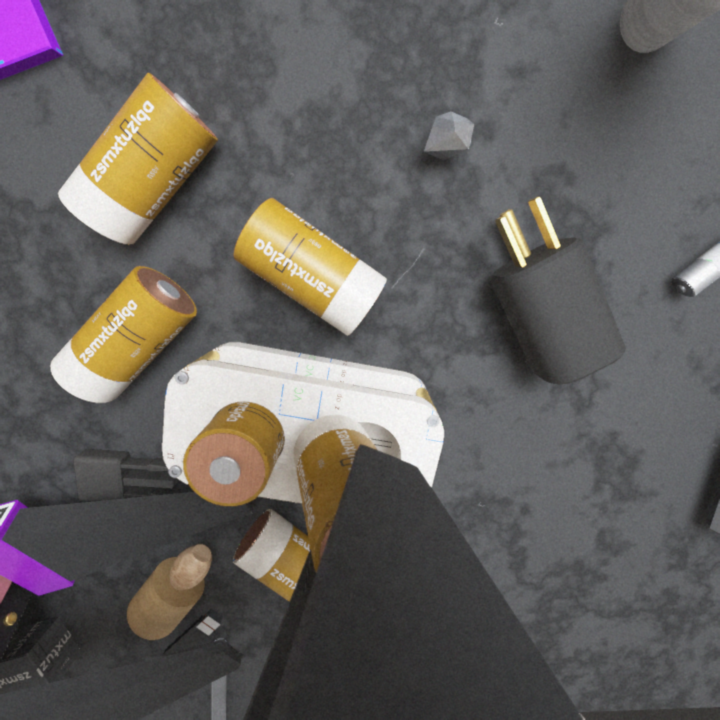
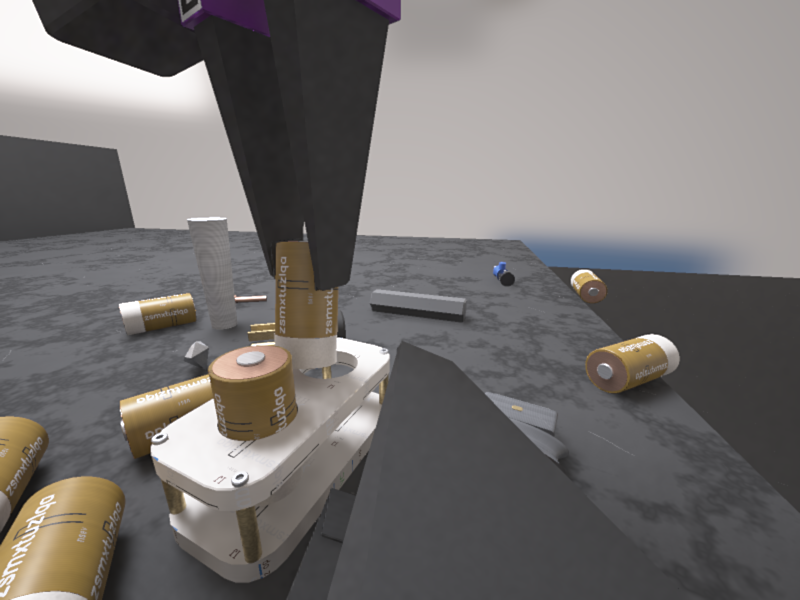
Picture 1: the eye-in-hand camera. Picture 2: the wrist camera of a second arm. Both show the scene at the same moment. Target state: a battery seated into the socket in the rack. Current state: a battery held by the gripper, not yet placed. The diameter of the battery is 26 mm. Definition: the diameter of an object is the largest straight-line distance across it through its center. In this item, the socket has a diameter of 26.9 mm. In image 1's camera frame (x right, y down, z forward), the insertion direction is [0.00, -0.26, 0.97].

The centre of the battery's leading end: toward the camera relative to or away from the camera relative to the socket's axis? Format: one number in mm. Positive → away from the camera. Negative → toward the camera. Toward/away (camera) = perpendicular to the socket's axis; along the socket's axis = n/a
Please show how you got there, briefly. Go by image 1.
Image 1: leading end at [332, 450], socket at [363, 456]
Image 2: leading end at [305, 362], socket at [329, 363]
Let g be the gap along the axis, d the offset away from image 1's camera, and s the offset to the right in image 1
s ≈ -11.3 mm
In image 1 it looks -2.0 mm out along the axis: 0.48 g + 0.87 d + 0.07 s = -2.0
In image 2 it looks 1.5 mm out along the axis: 0.88 g - 0.25 d + 0.4 s = 1.5
Solving: g = 5.6 mm, d = -4.5 mm
Answer: -4.5
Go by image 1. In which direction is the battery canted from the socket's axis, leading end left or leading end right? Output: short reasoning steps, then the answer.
Leading end at [332, 450]
20 mm back along its center line: [344, 480]
If it were straight, that would be at [326, 483]
The difference has a component of 17.3 px right
At about 3.44 px/mm, that's 17.3 / 3.44 = 5.0 mm
Its back end leans asin(5.0 / 20) = 14° that way, so its leading end points left
Answer: Left
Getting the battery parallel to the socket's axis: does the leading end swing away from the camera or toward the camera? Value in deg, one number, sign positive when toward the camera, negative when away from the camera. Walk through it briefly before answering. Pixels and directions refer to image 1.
Leading end at [332, 450]
20 mm back along its center line: [344, 480]
If it were straight, that would be at [326, 483]
The difference has a component of 3.3 px toward the camera
At about 3.04 px/mm, that's 3.3 / 3.04 = 1.1 mm
Its back end leans asin(1.1 / 20) = 3° that way, so its leading end points away from the camera
Answer: 3
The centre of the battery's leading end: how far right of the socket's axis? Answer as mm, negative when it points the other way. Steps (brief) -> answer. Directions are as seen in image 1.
Leading end at [332, 450], socket at [363, 456]
Gap along the axis ≈ 5.6 mm
Pushed straight in, it lands at [333, 442]
Its miss has a component of 31.7 px left
Scale that way ≈ 2.82 px/mm
Offset = 31.7 / 2.82 = 11.2 mm
Answer: -11.2
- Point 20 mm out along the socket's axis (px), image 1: [363, 488]
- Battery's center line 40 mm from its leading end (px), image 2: [308, 269]
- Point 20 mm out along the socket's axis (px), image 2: [326, 323]
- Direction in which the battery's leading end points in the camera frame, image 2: [-0.04, 1.00, 0.07]
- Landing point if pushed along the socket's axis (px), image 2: [306, 373]
